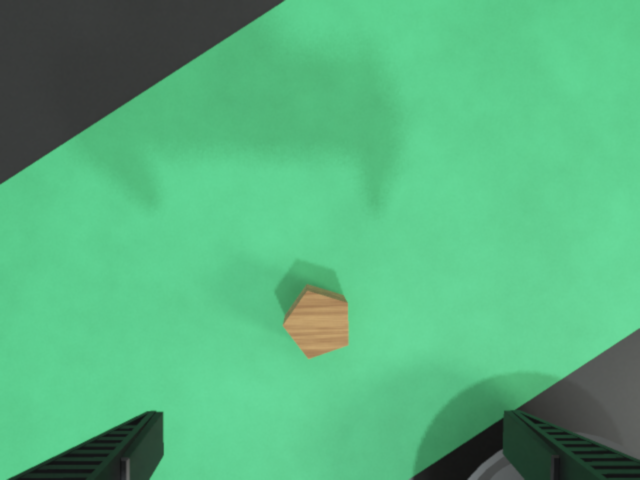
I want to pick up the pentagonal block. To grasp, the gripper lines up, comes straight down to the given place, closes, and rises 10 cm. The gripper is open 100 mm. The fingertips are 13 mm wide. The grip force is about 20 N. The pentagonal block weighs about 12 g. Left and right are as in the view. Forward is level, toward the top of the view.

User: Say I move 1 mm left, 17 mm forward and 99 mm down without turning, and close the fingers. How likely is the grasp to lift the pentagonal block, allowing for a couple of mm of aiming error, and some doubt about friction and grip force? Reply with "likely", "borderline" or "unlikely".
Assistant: borderline
